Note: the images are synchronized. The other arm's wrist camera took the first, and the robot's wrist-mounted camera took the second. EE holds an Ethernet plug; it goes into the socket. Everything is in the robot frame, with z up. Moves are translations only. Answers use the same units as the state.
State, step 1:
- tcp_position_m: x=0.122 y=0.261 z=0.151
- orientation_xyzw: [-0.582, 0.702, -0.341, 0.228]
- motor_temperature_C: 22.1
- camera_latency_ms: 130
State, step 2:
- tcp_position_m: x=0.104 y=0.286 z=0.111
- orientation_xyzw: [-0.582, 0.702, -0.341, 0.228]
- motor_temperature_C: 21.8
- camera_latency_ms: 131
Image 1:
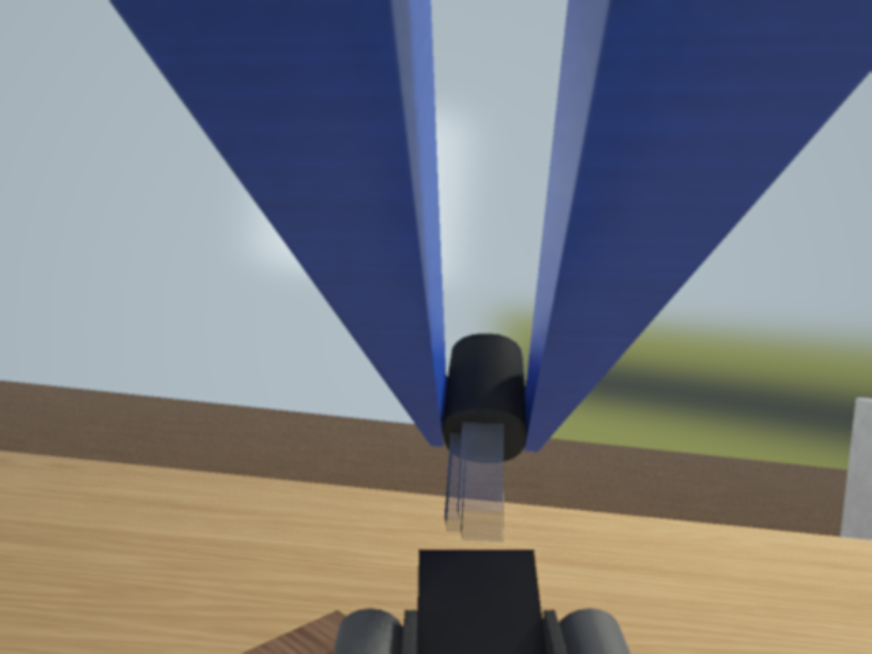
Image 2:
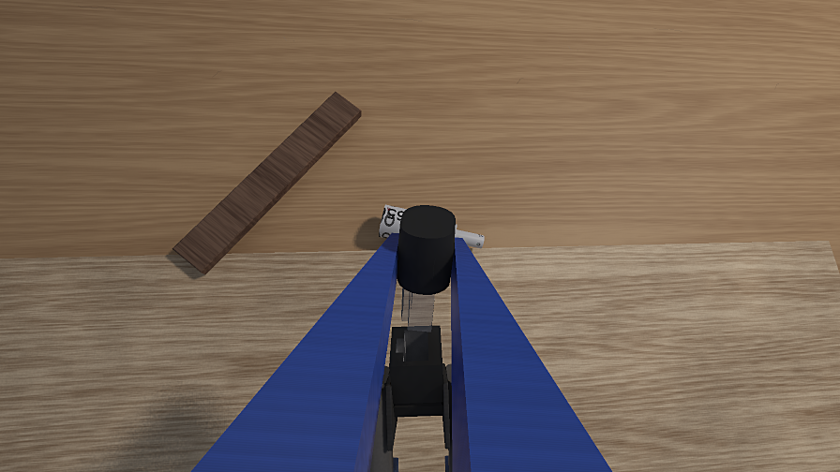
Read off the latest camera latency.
131 ms
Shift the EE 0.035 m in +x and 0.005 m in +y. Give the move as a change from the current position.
x=0.035 y=0.005 z=0.000
